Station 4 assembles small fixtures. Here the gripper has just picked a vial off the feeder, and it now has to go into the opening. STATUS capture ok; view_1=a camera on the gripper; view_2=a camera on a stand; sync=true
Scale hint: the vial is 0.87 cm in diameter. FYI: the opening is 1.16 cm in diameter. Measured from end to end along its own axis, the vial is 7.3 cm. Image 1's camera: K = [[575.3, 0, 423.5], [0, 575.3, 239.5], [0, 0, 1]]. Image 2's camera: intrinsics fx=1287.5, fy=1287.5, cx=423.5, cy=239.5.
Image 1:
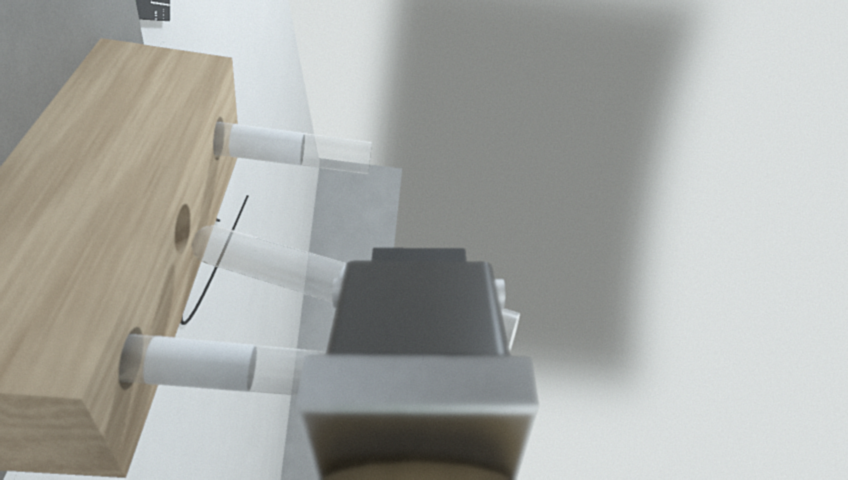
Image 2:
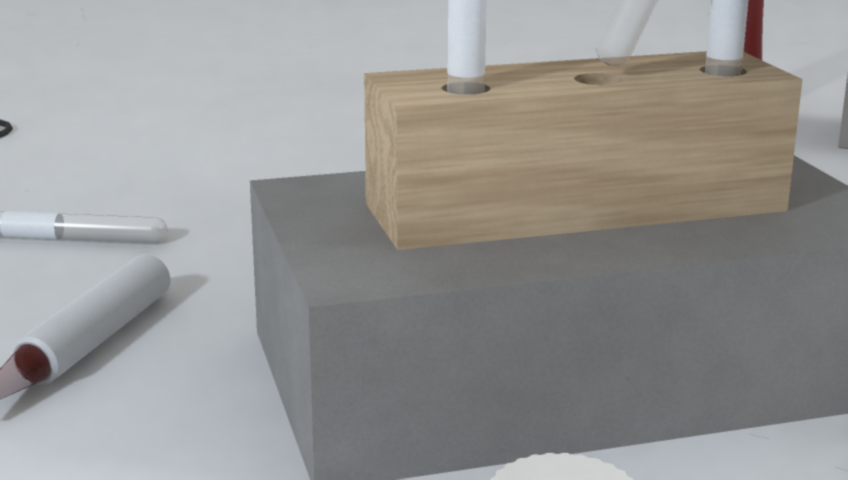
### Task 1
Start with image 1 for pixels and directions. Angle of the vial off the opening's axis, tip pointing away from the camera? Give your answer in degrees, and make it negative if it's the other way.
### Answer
20.6
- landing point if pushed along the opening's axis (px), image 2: (605, 77)
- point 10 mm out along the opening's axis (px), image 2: (600, 38)
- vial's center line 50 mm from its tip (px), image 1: (403, 302)
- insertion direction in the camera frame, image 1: [-0.99, -0.11, -0.12]
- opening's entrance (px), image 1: (182, 229)
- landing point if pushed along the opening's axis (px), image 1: (180, 238)
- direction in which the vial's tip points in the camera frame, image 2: [-0.38, 0.84, 0.40]
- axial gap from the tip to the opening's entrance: 3.5 mm
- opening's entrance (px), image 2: (598, 79)
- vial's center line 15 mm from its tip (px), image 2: (634, 7)
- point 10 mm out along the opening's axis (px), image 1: (228, 234)

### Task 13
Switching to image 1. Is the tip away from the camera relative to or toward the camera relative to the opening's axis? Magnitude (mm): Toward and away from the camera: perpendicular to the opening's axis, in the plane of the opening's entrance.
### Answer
toward, 1.0 mm

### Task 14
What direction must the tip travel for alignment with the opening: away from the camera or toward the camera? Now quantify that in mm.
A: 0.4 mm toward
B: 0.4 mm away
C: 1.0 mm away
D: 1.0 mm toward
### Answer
C
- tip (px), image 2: (606, 63)
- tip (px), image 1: (196, 240)
